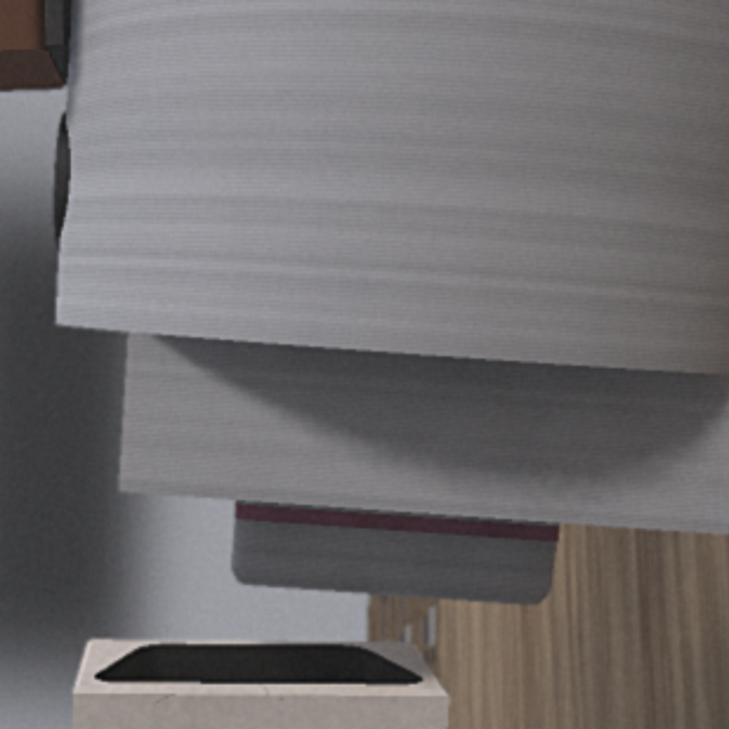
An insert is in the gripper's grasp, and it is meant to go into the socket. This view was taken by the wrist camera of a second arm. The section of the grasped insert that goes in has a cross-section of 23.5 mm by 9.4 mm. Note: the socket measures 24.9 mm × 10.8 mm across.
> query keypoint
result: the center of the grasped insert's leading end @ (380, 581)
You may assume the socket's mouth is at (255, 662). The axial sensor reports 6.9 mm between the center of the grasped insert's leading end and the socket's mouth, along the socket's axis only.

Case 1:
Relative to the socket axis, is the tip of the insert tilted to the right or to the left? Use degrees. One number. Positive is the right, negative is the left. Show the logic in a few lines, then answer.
Tip at (380, 581)
30 mm back along its center line: (425, 171)
If it were straight, that would be at (397, 170)
The difference has a component of 28.0 px to the right
At about 14.3 px/mm, that's 28.0 / 14.3 = 2.0 mm
Its back end leans asin(2.0 / 30) = 4° that way, so its tip points to the left
=> -4

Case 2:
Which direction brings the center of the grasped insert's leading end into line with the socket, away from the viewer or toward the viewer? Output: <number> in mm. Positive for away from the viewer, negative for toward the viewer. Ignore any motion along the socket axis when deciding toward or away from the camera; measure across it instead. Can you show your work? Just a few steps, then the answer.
Tip at (380, 581), socket at (255, 662)
Gap along the axis ≈ 6.9 mm
Pushed straight in, it lands at (377, 668)
Its miss has a component of 0.3 px toward the viewer
Scale that way ≈ 3.72 px/mm
Offset = 0.3 / 3.72 = 0.1 mm
=> 0.1

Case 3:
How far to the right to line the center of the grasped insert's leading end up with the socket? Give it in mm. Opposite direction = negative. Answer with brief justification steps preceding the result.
Tip at (380, 581), socket at (255, 662)
Gap along the axis ≈ 6.9 mm
Pushed straight in, it lands at (377, 668)
Its miss has a component of 121.7 px to the right
Scale that way ≈ 12.89 px/mm
Offset = 121.7 / 12.89 = 9.4 mm
=> -9.4
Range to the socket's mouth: 9.4 cm
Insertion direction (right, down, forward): [0.00, 0.98, 0.21]
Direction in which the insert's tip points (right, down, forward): [-0.07, 0.98, 0.21]
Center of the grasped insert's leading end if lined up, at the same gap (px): (257, 577)
